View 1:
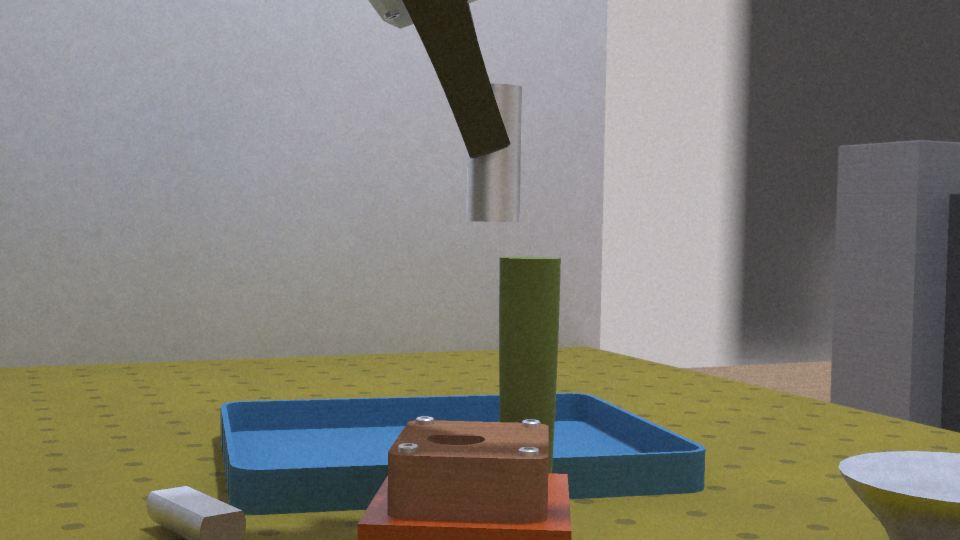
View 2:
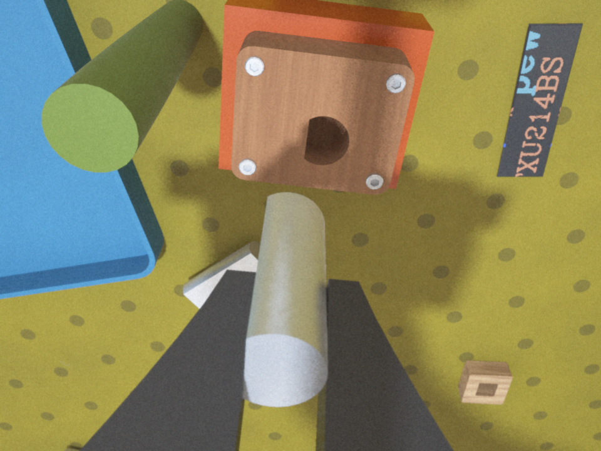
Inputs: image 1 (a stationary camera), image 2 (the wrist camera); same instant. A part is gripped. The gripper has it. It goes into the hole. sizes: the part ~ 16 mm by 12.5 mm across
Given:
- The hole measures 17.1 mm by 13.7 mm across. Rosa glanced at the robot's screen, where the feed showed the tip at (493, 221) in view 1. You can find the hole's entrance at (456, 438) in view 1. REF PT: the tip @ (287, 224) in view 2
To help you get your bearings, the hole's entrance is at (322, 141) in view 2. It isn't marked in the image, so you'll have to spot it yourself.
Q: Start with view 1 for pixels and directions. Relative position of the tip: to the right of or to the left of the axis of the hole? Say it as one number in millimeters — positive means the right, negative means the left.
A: +9.9

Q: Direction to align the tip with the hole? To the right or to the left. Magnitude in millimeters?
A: left, 9.9 mm

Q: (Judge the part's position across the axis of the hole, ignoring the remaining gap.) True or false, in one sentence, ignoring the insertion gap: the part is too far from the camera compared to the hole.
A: True, it is too far from the camera.

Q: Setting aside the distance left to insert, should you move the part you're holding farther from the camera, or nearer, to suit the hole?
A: Nearer
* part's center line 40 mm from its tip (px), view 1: (495, 87)
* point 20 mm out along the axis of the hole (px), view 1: (457, 371)
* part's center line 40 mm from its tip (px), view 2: (274, 372)
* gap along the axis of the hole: 63.9 mm
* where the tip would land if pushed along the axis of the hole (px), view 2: (296, 110)
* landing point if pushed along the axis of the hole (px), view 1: (489, 433)
